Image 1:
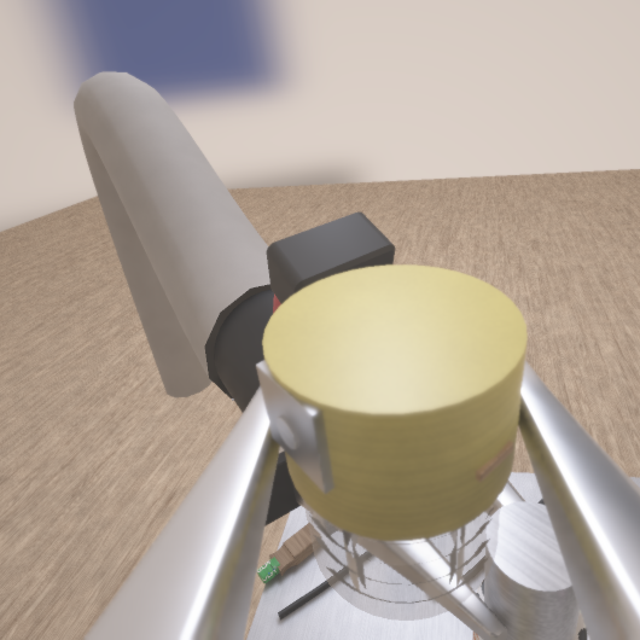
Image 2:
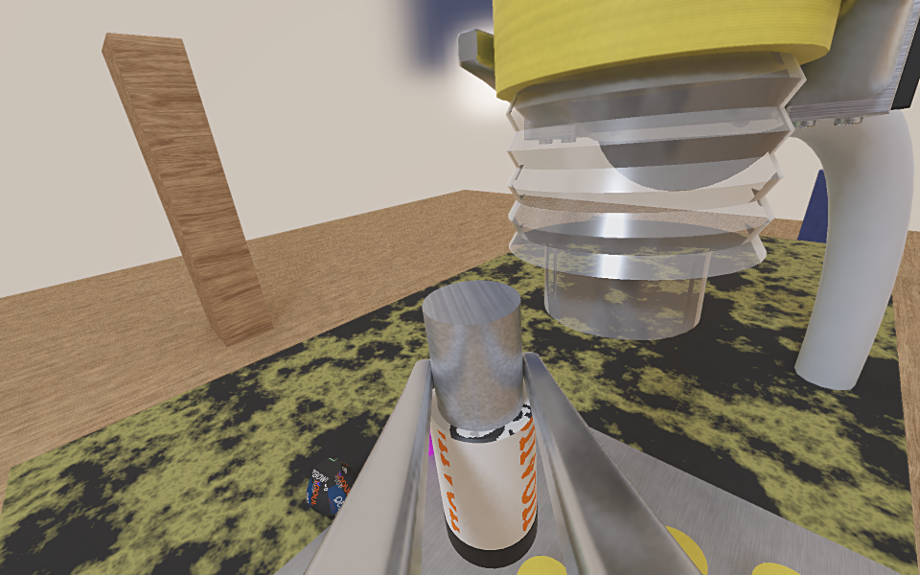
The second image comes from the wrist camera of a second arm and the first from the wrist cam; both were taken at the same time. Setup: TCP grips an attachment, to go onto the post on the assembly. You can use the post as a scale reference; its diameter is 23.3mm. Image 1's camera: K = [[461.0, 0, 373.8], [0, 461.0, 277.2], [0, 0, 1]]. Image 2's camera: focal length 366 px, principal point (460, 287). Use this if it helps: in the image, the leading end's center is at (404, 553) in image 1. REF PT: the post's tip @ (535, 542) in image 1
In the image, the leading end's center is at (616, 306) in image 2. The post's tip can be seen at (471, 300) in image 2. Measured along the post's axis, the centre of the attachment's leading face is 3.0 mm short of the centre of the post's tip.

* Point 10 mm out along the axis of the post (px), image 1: (537, 512)
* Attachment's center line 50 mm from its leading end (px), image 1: (396, 388)
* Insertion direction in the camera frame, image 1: [0.08, 0.91, 0.40]
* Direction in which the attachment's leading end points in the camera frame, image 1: [0.06, 0.89, 0.46]
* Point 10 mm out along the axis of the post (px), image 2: (467, 260)
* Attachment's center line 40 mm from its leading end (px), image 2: (636, 72)
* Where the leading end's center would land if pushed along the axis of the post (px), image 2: (615, 320)
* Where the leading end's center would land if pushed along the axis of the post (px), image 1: (405, 561)

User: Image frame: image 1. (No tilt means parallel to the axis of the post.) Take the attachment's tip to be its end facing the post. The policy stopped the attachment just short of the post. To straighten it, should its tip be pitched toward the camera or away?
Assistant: Its tip should be pitched toward the camera.

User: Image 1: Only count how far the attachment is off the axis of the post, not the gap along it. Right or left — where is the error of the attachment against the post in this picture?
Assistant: Left

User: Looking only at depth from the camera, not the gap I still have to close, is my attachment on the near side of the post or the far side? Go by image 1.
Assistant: It's on the near side.
